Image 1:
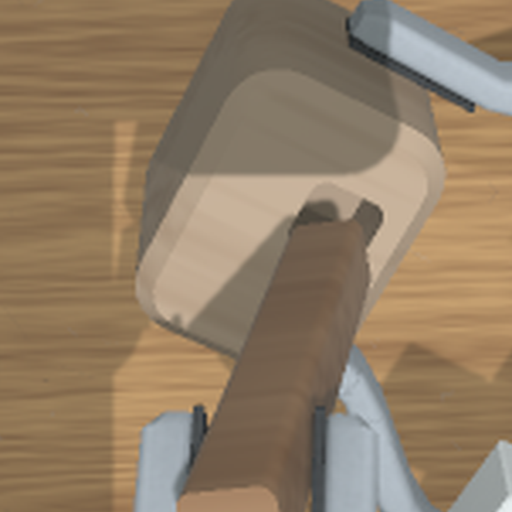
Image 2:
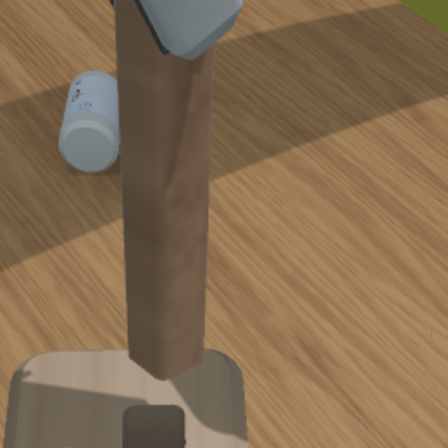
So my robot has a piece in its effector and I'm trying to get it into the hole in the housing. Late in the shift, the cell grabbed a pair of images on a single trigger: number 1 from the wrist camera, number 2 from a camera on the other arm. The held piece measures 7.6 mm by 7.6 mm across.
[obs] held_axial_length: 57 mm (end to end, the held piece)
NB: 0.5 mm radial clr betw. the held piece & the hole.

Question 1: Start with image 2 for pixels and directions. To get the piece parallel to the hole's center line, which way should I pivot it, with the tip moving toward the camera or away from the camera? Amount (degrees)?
Away, 12 degrees
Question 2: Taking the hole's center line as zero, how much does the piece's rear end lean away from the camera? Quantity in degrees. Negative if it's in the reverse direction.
12
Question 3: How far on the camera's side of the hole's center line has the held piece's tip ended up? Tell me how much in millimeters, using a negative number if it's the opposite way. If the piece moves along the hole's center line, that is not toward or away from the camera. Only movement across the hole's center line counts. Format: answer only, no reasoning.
-2.2
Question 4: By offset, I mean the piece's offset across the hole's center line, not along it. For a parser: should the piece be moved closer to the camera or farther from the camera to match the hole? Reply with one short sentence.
It should be moved closer to the camera.
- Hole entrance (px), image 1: (335, 226)
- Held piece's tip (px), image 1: (330, 257)
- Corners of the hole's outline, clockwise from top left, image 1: (319, 177), (389, 210), (351, 274), (281, 242)
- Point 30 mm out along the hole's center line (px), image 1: (349, 371)
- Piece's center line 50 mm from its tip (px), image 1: (248, 492)
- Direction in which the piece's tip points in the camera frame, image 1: [0.11, -0.47, 0.88]
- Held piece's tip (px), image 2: (166, 356)
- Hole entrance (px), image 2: (153, 429)
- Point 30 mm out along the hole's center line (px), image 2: (143, 268)
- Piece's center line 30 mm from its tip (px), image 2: (165, 125)
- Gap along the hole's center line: 12.6 mm
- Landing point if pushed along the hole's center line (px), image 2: (168, 416)
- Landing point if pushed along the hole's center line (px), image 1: (325, 202)
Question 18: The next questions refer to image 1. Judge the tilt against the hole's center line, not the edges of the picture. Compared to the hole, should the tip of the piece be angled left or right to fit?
Left.
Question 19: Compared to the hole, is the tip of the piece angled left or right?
Right.
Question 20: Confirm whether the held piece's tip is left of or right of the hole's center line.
Left
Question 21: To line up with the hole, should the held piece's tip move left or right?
Right
